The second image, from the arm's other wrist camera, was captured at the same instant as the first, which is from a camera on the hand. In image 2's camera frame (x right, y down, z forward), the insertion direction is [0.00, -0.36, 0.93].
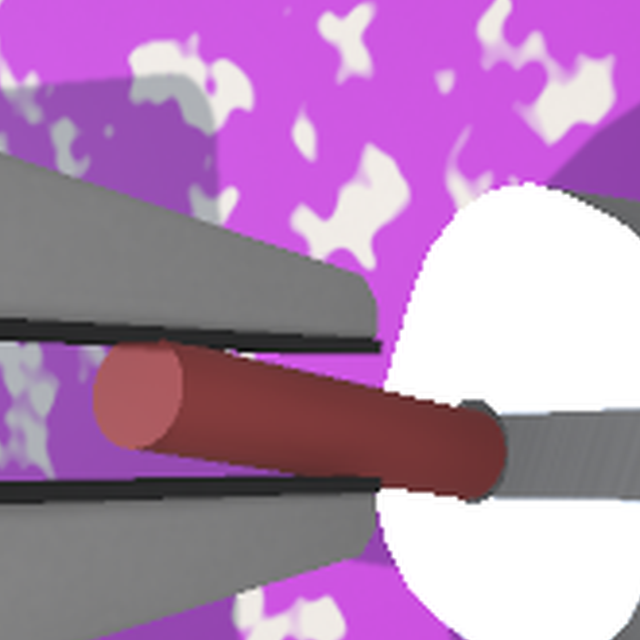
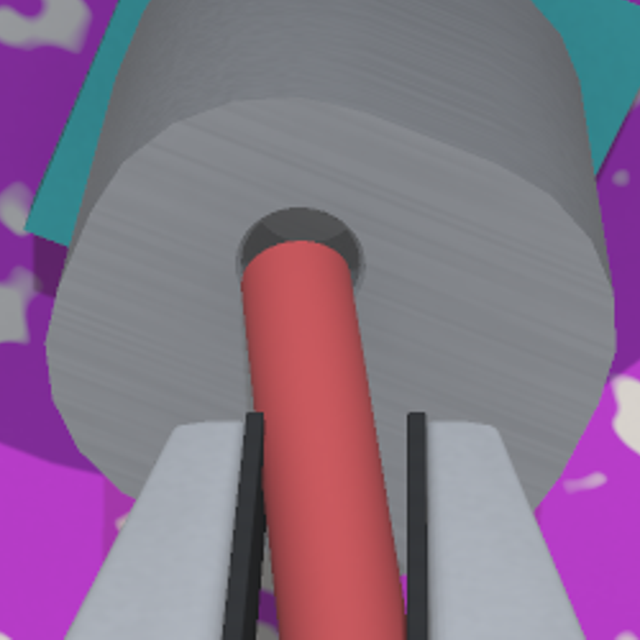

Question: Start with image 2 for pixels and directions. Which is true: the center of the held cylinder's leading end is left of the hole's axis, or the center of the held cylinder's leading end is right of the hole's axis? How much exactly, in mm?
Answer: 0.2 mm left

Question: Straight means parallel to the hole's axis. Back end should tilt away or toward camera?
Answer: toward

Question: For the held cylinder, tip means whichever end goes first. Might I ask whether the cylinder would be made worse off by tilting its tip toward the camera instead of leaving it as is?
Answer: Yes
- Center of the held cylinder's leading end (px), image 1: (466, 454)
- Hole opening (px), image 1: (472, 451)
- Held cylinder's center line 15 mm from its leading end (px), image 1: (320, 426)
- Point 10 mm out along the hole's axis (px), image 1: (352, 452)
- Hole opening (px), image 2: (300, 265)
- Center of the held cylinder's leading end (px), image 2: (295, 283)
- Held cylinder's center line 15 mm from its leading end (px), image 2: (321, 473)
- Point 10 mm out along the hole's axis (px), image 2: (292, 353)
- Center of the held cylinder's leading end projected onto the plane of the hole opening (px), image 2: (296, 275)
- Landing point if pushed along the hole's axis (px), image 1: (478, 454)
